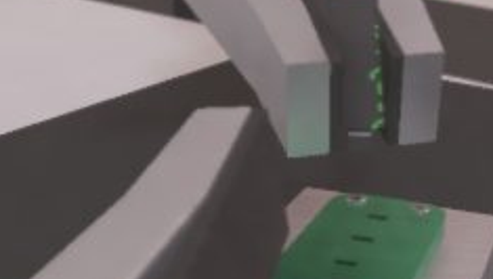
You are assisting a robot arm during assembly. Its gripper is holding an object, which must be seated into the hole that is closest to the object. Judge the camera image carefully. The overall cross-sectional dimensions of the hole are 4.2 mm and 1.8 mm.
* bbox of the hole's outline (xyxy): [350, 235, 374, 242]
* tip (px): [361, 150]
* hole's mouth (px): [362, 238]
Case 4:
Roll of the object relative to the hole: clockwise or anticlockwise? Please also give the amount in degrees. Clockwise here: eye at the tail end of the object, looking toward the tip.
Unclear from this view: probably between 26° clockwise and 18° anticlockwise. A closer look or another angle would help.
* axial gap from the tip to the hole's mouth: 18 mm
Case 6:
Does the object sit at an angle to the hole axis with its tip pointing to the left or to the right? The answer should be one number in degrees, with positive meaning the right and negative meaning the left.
6
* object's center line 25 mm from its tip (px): [353, 11]
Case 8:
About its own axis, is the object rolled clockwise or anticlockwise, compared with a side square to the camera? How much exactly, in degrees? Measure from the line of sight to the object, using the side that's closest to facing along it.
Unclear from this view: somewhere between 25° clockwise and 19° anticlockwise. A closer look or another angle would help.
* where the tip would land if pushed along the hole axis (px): [356, 242]
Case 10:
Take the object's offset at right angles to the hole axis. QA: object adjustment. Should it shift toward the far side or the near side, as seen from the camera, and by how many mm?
Far side, 2 mm
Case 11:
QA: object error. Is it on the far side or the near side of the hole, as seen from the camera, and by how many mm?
Near side, 2 mm
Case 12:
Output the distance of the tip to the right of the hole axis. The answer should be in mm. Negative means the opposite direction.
-1
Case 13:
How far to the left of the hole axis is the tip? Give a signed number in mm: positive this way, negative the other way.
1
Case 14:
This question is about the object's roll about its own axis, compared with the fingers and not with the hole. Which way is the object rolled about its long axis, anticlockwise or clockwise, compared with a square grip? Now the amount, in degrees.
Hard to tell from this view: probably between 36° clockwise and 8° anticlockwise. I'd look again from closer, or from another side.
